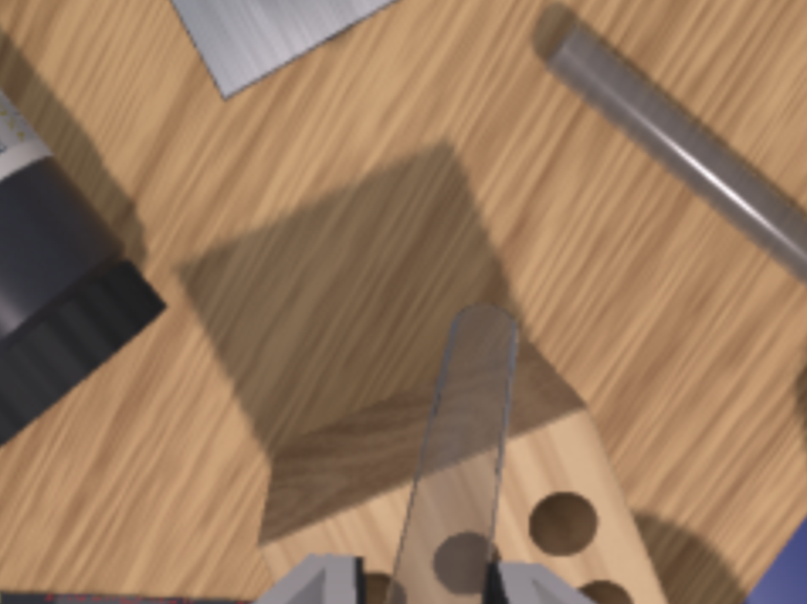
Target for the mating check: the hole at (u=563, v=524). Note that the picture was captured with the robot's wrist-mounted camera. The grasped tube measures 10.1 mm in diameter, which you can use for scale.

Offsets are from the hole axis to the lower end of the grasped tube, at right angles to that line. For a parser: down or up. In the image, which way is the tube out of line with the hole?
up

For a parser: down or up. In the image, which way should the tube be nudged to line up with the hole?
down

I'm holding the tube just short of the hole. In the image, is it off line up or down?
up

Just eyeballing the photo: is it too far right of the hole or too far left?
It's too far left.

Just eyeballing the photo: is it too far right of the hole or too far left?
It's too far left.

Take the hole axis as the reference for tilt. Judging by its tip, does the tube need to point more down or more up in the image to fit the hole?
down

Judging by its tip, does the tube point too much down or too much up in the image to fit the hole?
up

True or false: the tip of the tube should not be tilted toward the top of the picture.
True

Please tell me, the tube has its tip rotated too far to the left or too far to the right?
Too far to the right.

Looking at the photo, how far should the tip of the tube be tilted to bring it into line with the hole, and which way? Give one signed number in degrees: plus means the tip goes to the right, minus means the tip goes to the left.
-10.5°

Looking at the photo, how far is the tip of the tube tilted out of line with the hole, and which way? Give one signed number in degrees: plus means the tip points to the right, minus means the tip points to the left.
10.5°
